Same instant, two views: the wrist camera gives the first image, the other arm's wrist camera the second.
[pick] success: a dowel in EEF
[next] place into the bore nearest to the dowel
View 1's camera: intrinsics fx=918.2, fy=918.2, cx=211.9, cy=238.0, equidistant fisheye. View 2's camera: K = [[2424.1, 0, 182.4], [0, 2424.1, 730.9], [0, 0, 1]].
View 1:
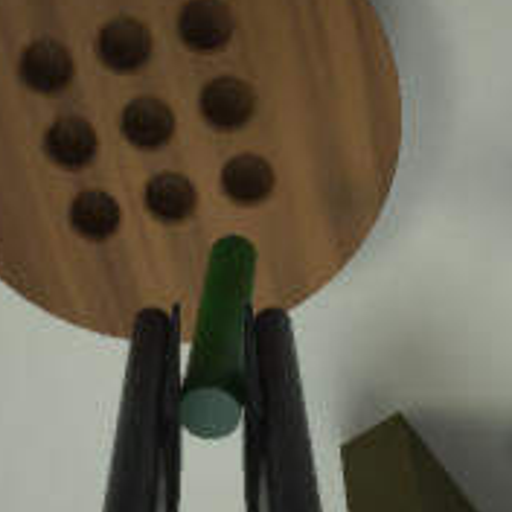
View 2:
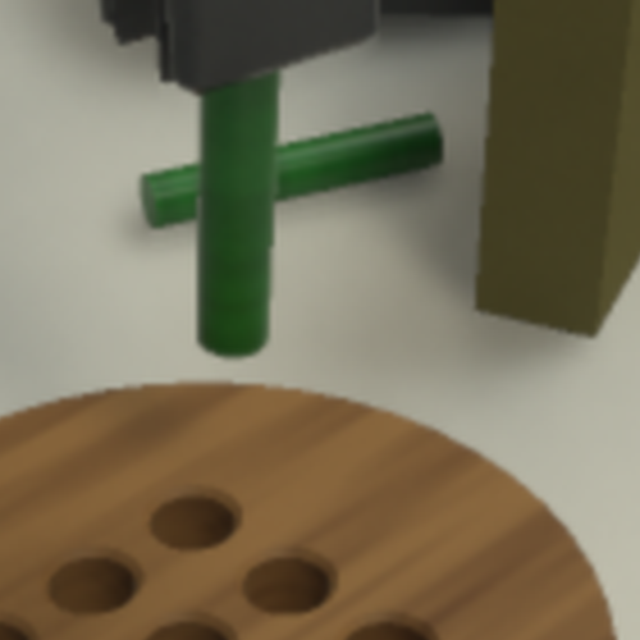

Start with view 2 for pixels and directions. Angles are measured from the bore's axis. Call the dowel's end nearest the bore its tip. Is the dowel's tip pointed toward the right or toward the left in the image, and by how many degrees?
Toward the left, 2.2°

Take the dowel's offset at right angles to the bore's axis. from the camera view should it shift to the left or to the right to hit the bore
to the left

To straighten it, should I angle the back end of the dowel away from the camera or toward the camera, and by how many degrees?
Away from the camera, 1.7 degrees
